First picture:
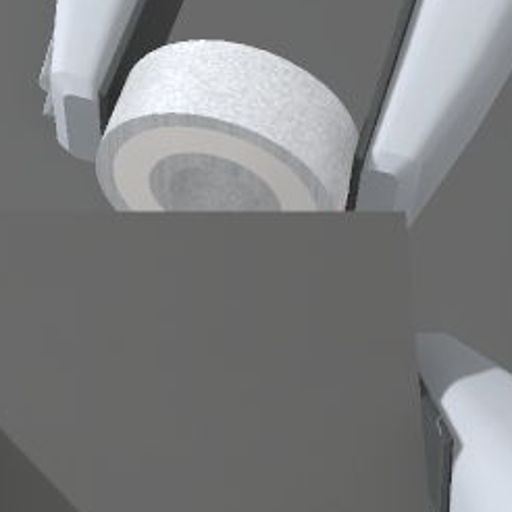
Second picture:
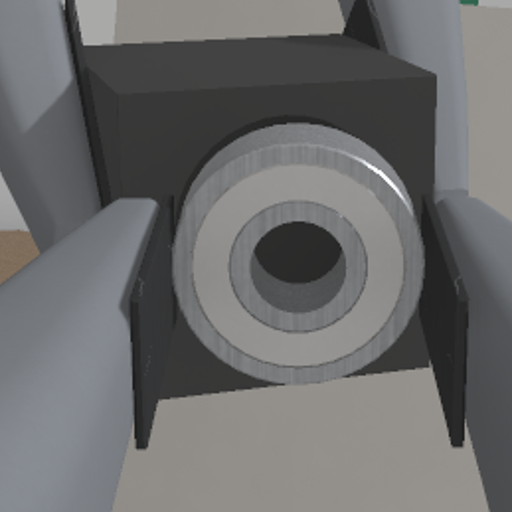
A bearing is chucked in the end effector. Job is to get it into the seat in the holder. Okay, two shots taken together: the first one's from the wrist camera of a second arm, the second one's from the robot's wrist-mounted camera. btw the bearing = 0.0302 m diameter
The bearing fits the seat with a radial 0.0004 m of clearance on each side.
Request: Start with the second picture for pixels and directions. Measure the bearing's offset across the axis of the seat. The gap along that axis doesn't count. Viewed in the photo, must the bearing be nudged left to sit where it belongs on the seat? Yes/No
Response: No
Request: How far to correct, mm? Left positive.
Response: -2.6 mm
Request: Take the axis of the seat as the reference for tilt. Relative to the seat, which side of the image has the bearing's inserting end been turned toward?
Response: Right
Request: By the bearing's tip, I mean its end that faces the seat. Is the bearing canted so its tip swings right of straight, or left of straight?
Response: Right
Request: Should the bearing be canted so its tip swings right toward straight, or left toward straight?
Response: Left
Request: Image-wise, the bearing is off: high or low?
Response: High
